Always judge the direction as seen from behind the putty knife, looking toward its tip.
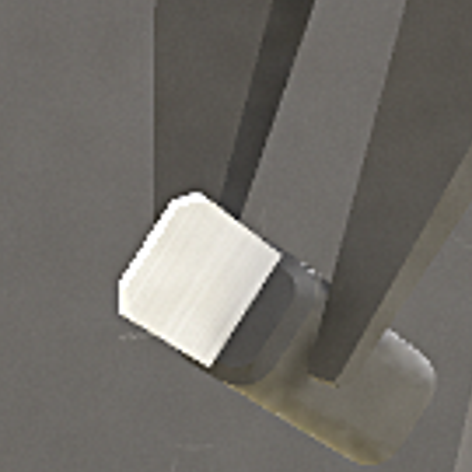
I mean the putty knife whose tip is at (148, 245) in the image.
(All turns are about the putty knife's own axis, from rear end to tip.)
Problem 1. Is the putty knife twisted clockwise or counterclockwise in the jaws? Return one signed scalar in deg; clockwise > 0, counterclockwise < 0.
-16
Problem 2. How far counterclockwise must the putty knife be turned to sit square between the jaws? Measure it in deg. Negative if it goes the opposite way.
-16
